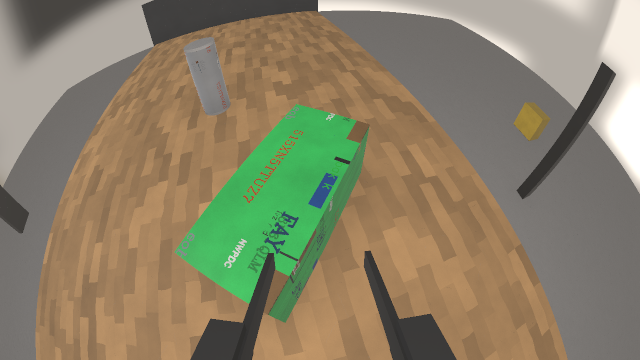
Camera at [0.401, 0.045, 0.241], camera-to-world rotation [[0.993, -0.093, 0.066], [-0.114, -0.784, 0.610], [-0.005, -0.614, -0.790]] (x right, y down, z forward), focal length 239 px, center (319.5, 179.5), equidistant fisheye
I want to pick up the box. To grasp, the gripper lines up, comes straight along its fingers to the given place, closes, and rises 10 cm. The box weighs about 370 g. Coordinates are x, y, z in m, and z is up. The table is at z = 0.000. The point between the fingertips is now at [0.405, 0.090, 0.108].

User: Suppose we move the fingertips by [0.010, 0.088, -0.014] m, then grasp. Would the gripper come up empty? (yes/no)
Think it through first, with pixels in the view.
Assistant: Open fingertips: [288, 162] and [351, 161]
Their height above the table: 0.094 m
Way in: clear.
Between the pads: nothing. They close 0.011 m to the side of it.
Answer: yes

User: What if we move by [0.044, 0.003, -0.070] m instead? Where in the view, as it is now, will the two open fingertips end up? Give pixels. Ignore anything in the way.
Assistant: [339, 277] and [398, 273]

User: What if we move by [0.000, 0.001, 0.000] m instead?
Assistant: [274, 258] and [363, 256]
